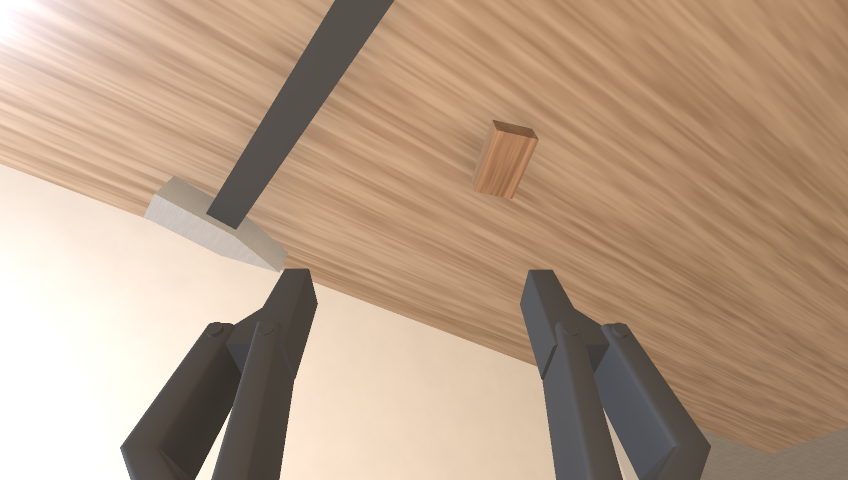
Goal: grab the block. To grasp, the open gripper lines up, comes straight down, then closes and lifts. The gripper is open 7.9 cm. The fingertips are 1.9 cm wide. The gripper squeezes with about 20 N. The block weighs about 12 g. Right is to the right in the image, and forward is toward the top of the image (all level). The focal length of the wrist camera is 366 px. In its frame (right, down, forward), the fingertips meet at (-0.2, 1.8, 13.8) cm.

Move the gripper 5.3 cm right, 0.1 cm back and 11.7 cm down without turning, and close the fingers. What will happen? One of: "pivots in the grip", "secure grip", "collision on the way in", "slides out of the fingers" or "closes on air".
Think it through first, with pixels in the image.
Open fingertips: (441, 152) and (567, 153)
Their height above the table: 1.1 cm
Way in: clear.
The fingers overlap it by 0.6 cm from their tips.
Width at the pads: 3.0 cm
Once gripped, the pads press on it head-on.
Weight: about 12 g
Center of mass: (502, 160), 0.7 cm horizontally from the middle of where it's gripped
The pads can hold that.
Answer: secure grip

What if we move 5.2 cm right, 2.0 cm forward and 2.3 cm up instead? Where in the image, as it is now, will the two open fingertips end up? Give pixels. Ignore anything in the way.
(461, 295) and (728, 296)

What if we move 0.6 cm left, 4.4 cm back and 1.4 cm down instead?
(324, 330) and (489, 331)

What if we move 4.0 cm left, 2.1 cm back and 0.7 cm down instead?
(234, 310) and (419, 311)

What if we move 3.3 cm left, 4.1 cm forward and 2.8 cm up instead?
(121, 254) and (442, 255)

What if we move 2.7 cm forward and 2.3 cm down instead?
(314, 193) and (522, 194)

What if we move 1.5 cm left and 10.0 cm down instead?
(326, 163) and (460, 164)

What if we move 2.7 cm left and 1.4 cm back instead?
(253, 312) and (451, 312)

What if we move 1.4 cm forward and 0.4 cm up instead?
(303, 265) and (533, 266)
